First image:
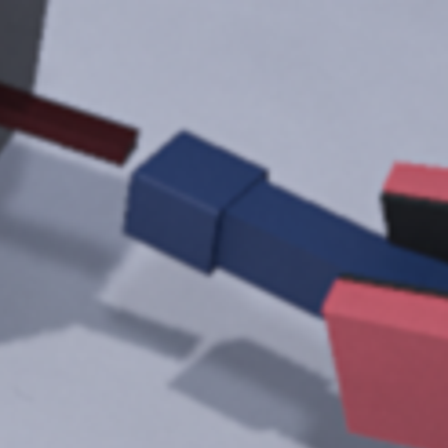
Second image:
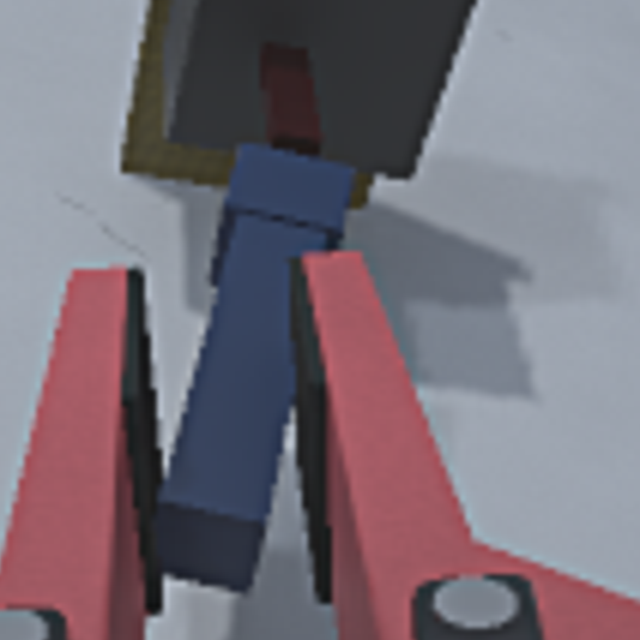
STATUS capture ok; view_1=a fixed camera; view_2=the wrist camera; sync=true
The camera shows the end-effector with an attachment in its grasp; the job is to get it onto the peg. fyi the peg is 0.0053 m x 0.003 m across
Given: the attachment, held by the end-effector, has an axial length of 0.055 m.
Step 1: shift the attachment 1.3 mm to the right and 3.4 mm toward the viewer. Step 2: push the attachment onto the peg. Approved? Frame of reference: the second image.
Not yet. Tilt the attachment's rear end 11.2° to the right and 4.7° away from the viewer, pivoting on its leading end. Turn it 3.0° clockwise, as seen from its rear end. Then make that move, and guide it straight on.
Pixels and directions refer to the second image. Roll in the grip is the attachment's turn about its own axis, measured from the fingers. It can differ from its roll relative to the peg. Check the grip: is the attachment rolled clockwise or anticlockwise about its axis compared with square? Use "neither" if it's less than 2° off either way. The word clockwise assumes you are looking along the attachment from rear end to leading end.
clockwise
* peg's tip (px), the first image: [132, 148]
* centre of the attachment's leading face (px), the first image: [151, 180]
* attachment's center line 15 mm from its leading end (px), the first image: [255, 231]
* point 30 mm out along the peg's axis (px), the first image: [363, 226]
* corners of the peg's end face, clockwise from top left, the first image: [141, 128], [137, 148], [123, 168], [126, 149]
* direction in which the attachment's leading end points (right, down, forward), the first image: [-0.75, -0.36, 0.55]
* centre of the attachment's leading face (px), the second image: [289, 193]
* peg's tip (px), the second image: [296, 148]
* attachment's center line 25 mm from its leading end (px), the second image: [257, 330]
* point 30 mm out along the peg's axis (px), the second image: [321, 325]
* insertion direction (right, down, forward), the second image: [-0.06, -0.75, 0.65]
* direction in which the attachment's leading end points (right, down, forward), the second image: [0.15, -0.71, 0.69]
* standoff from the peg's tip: 3.2 mm
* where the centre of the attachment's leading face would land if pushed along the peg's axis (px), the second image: [287, 177]
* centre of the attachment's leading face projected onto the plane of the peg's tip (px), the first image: [127, 172]
